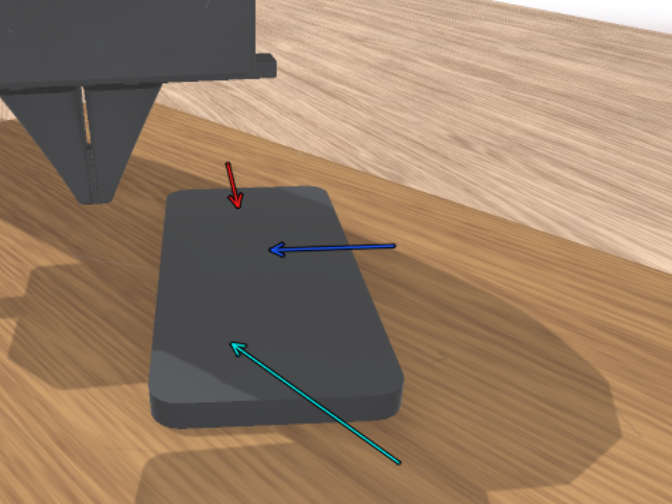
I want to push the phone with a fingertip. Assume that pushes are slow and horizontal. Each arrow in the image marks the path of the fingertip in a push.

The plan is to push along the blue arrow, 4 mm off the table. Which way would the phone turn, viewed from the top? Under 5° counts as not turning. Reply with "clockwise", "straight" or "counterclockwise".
counterclockwise
